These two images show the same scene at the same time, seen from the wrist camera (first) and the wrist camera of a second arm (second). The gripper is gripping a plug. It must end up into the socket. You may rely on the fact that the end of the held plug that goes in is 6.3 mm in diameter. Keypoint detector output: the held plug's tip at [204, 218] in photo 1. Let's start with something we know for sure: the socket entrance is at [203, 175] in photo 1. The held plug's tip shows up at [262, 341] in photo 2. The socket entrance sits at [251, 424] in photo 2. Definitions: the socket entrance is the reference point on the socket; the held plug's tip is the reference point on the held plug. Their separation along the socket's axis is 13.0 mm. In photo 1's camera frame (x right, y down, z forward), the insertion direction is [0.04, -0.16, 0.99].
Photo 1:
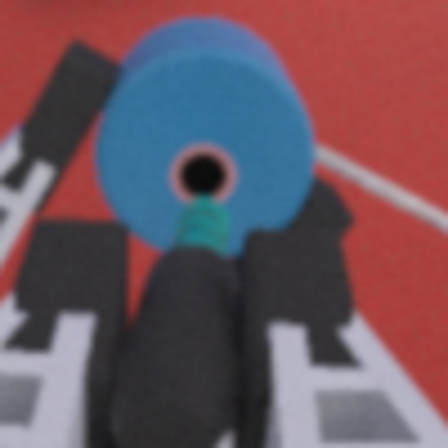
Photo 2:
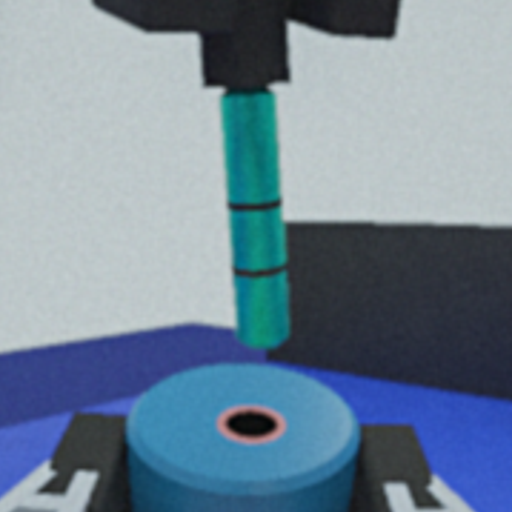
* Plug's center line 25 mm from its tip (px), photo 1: [194, 275]
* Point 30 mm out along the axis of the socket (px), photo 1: [209, 250]
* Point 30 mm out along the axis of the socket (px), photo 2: [261, 199]
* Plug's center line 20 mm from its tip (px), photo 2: [252, 175]
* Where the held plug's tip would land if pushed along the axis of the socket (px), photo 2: [257, 431]
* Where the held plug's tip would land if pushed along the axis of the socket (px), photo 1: [202, 188]
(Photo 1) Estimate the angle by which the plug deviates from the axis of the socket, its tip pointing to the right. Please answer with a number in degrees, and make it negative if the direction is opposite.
3
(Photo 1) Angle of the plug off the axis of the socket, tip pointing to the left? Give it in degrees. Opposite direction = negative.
-3
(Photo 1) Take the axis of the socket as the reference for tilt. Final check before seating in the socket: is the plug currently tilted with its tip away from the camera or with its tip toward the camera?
It is tilted with its tip 5° away from the camera.
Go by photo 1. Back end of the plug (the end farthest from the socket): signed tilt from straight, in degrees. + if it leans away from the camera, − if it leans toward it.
-5°
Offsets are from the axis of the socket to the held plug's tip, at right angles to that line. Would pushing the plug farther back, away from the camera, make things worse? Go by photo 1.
Yes
